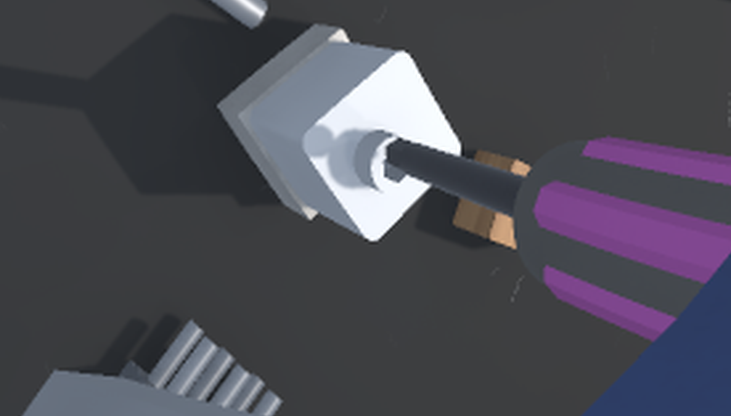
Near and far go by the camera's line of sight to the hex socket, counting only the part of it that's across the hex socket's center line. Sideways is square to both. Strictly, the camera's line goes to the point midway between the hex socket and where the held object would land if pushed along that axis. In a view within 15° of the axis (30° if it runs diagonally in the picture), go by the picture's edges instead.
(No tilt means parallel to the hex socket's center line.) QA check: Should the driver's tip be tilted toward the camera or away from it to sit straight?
The tip should be tilted 11° toward the camera.
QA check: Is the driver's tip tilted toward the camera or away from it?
The tip is tilted 11° away from the camera.
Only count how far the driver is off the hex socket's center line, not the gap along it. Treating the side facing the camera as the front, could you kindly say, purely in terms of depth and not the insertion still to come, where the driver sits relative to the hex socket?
In front of it
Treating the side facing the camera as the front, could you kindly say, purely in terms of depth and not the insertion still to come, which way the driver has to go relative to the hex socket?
Toward the back
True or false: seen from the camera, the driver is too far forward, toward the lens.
True
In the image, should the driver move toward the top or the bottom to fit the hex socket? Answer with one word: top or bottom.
bottom
